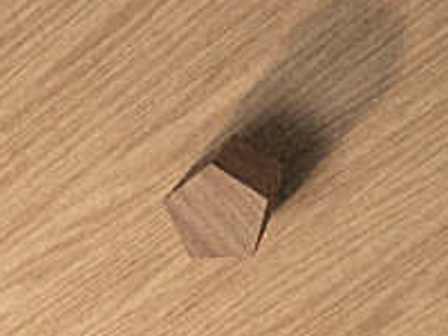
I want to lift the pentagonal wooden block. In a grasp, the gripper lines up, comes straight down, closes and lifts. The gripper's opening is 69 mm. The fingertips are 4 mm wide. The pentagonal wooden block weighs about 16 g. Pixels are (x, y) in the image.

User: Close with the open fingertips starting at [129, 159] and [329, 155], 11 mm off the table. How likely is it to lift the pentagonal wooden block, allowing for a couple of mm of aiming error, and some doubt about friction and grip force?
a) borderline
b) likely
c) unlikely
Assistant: a
